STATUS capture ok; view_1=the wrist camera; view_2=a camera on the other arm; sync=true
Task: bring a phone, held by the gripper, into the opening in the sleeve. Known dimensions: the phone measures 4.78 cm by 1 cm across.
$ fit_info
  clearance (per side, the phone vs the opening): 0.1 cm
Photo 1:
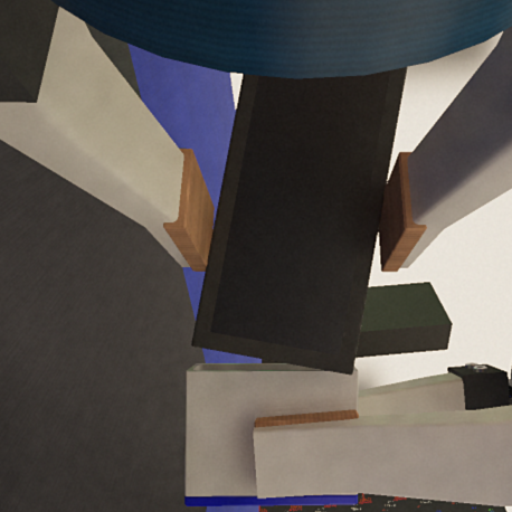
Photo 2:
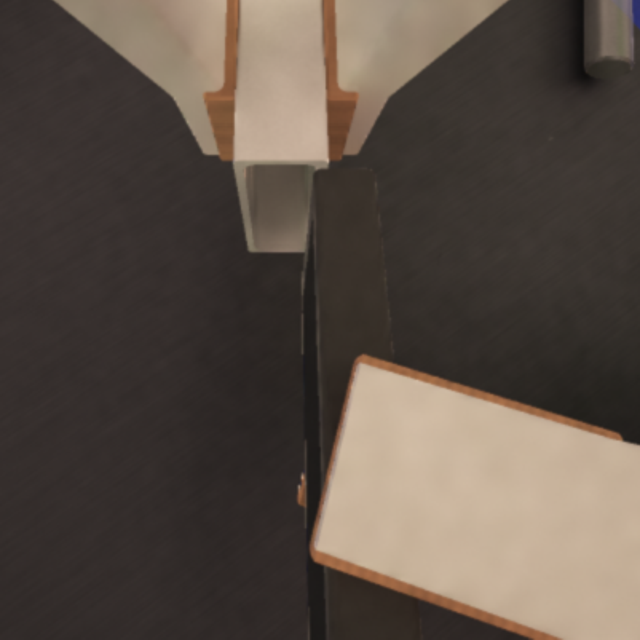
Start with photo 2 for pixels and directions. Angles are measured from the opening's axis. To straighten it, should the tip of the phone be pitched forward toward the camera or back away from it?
The tip should be pitched forward toward the camera.
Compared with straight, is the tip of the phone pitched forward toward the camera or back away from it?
The tip is pitched back away from the camera.
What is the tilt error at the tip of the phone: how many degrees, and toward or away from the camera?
10° away from the camera
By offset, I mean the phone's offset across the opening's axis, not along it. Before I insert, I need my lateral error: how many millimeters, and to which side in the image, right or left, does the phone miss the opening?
9.9 mm, right
